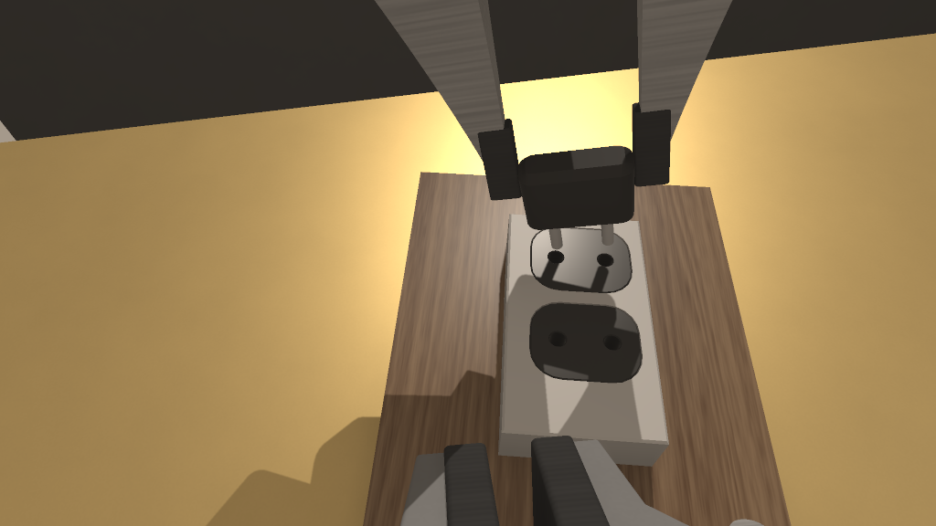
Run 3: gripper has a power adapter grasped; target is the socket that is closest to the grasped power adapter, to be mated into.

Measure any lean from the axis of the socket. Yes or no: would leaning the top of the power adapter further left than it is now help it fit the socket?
no
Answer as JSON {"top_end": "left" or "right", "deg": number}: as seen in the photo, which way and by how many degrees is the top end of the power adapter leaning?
{"top_end": "left", "deg": 12.1}
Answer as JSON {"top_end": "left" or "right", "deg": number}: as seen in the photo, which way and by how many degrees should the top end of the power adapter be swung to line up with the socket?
{"top_end": "right", "deg": 12.1}
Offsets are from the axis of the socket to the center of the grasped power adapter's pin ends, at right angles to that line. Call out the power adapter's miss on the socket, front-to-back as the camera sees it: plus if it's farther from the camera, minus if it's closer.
+2 mm
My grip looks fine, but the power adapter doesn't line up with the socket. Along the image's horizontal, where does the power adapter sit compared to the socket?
To the left of it.
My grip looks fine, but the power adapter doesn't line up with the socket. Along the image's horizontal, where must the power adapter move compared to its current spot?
To the right of it.
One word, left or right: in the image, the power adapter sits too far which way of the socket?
left
